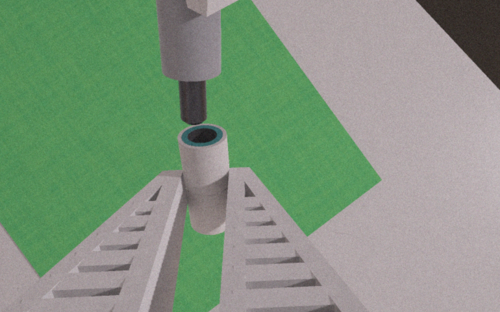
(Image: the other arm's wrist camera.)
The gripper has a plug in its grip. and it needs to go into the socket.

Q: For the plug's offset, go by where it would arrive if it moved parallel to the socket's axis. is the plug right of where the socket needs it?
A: no
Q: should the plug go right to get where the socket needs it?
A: yes
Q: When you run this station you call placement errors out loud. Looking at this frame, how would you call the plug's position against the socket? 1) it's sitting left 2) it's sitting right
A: 1
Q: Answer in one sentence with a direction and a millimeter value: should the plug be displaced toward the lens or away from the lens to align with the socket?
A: It should be displaced 2.2 mm toward the lens.
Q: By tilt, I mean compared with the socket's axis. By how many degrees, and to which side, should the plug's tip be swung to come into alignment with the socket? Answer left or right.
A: 4 degrees, right
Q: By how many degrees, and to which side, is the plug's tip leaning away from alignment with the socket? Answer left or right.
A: 4 degrees, left
